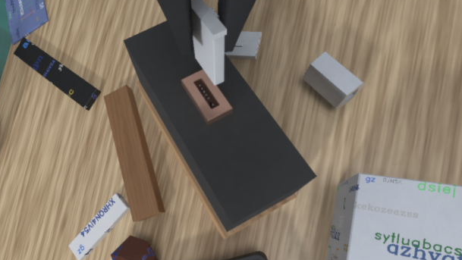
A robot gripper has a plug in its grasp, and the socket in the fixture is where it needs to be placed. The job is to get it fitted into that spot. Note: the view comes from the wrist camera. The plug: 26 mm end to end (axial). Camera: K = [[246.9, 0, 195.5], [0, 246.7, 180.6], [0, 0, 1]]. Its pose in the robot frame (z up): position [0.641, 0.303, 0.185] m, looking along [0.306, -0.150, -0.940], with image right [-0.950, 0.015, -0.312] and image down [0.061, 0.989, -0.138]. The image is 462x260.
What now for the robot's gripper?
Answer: Swing the plug's rear end 3 degrees right and 4 degrees towards the camera, pivoting on its leading end. Move the plug 1.6 mm left and 2.6 mm away from the camera. Then slide it straight in.
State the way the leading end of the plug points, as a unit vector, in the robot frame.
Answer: [0.22, 0.22, -0.95]
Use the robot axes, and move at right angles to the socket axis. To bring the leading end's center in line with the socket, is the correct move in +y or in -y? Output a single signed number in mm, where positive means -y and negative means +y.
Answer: 2.6
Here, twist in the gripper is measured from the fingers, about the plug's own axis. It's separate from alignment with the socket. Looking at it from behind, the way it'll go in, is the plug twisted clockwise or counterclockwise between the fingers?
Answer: counterclockwise
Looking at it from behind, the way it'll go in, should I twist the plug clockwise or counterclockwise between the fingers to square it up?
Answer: clockwise
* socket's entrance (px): (206, 93)
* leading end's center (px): (209, 69)
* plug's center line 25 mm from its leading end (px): (206, 17)
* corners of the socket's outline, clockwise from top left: (193, 81), (201, 77), (220, 105), (211, 109)
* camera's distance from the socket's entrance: 14.7 cm
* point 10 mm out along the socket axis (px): (206, 81)
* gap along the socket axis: 21.3 mm
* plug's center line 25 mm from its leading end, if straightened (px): (209, 21)
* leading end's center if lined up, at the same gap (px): (205, 65)
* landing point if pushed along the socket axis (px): (209, 97)
